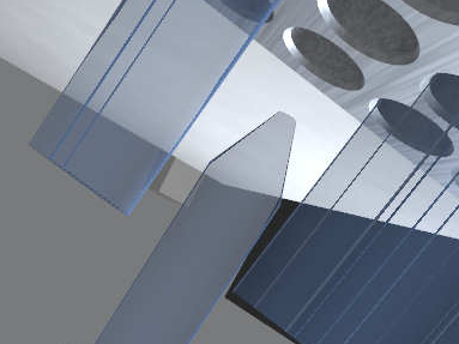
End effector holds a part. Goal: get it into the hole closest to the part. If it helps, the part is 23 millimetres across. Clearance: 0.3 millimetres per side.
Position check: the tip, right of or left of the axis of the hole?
Right
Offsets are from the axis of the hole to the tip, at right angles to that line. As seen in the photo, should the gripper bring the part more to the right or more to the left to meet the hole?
It should bring it more to the left.
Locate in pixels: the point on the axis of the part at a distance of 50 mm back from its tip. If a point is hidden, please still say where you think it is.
(186, 274)
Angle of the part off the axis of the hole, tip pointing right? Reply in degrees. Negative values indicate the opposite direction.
-4
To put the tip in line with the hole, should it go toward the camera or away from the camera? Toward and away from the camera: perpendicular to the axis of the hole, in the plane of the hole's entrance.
Away
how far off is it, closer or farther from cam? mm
closer, 5.2 mm
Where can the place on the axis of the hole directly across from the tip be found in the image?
(279, 118)
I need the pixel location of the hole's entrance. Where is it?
(323, 59)
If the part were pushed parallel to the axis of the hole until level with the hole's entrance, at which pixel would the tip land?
(331, 56)
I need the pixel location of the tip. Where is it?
(286, 117)
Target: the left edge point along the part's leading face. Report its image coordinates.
(277, 112)
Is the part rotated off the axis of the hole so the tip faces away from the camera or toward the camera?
Away
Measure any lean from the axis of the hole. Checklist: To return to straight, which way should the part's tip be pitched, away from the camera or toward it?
The tip should be pitched 3° toward the camera.
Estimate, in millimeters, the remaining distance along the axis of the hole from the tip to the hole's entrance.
18.8 mm
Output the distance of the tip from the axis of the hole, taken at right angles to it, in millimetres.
5.4 mm
